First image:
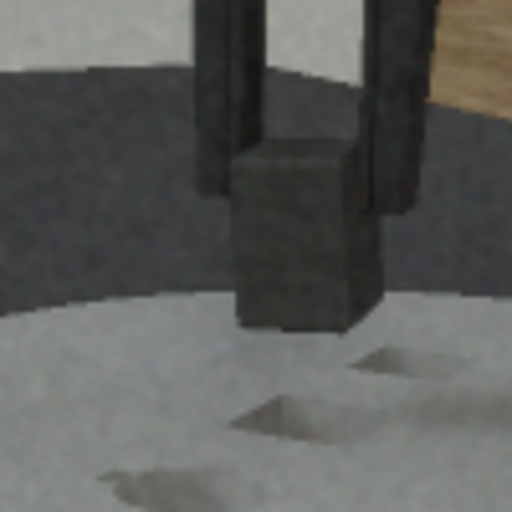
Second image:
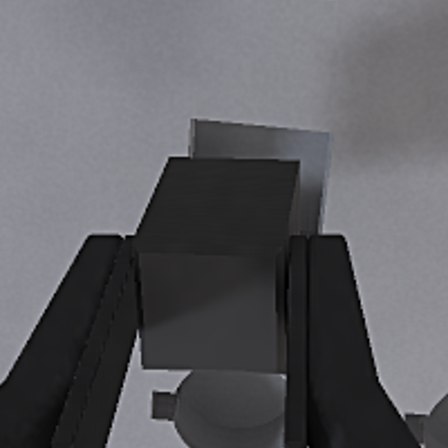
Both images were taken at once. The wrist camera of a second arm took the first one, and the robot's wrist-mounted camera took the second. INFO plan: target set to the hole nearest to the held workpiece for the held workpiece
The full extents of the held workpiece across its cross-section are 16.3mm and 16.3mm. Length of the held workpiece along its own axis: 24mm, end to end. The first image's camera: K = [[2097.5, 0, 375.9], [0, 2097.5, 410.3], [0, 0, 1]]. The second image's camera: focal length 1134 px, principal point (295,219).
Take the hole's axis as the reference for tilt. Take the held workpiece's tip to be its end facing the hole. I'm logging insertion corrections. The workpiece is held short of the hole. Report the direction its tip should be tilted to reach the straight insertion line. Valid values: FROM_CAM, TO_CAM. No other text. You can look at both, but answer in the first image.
TO_CAM

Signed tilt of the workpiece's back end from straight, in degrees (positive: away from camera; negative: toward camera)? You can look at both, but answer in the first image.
-2°

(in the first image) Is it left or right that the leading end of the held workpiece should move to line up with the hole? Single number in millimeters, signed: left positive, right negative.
-1

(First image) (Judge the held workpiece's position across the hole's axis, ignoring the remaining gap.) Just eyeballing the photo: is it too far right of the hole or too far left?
It's too far left.

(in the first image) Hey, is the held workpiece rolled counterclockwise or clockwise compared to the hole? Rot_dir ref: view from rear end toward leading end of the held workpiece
counterclockwise

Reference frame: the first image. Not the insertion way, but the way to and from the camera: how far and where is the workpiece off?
3 mm too far from the camera

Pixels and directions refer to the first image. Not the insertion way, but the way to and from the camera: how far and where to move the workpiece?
3 mm closer to the camera

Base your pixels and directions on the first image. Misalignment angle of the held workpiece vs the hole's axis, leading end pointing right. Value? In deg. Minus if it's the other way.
+5

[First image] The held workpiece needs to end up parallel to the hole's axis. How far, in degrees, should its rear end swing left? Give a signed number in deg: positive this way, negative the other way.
-5

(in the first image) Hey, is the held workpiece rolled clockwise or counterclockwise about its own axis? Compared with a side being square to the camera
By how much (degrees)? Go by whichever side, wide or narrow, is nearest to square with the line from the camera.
clockwise, 20 degrees

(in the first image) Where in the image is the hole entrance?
(314,420)

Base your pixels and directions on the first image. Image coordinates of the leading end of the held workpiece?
(312,317)

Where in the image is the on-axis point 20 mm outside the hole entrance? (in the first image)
(319,281)

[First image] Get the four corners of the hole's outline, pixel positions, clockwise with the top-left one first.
(220,426), (282,394), (405,413), (350,448)

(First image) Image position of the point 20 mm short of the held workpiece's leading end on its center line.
(304,177)

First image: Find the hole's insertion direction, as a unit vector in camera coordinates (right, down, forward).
[-0.04, 0.96, 0.28]

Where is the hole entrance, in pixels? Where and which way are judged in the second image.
(256,192)

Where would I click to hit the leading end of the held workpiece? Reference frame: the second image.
(237,214)

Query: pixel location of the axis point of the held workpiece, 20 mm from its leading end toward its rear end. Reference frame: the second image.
(214,294)

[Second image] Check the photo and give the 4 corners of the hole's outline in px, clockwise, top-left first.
(190,118), (334,132), (318,261), (181,248)

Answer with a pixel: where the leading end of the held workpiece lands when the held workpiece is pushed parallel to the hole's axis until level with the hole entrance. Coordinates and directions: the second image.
(242,174)

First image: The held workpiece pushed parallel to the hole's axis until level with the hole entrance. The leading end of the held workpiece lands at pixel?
(308,413)

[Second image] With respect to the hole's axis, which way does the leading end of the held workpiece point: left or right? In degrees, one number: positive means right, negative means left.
+4

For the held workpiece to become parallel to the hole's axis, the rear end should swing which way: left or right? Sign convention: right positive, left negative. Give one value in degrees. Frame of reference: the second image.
+4
